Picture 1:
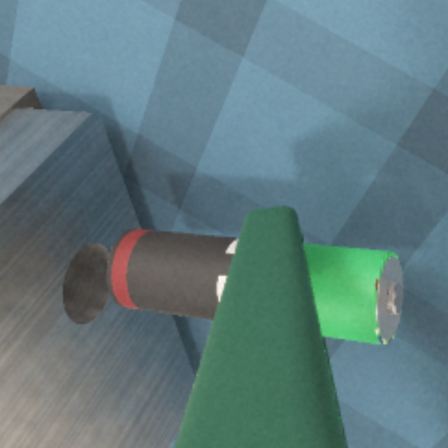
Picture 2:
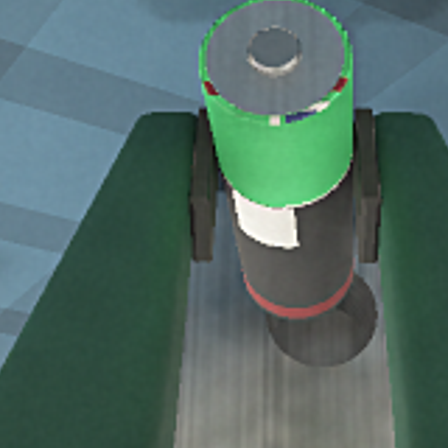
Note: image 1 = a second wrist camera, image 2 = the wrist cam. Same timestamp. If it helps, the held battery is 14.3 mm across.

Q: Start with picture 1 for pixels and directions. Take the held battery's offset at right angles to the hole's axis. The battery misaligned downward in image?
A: No

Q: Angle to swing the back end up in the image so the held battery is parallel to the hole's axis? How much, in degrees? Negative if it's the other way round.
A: -2

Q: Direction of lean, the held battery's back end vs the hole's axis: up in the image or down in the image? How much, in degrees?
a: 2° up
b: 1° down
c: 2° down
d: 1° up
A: a

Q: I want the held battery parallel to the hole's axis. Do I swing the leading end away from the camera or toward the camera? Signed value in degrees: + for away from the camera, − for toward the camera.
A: -2

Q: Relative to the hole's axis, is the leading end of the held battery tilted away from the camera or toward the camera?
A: away
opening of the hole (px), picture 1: [89, 283]
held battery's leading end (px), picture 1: [129, 267]
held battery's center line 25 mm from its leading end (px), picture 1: [249, 281]
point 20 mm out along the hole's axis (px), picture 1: [180, 299]
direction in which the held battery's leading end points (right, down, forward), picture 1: [-0.90, -0.01, 0.44]
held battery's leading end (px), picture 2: [298, 269]
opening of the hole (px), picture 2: [321, 312]
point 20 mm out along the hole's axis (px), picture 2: [326, 252]
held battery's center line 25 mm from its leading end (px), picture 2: [288, 180]
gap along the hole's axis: 8.6 mm
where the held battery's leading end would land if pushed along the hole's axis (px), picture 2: [298, 294]
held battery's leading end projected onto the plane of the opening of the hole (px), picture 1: [91, 261]

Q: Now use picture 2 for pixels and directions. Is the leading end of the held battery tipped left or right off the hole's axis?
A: right
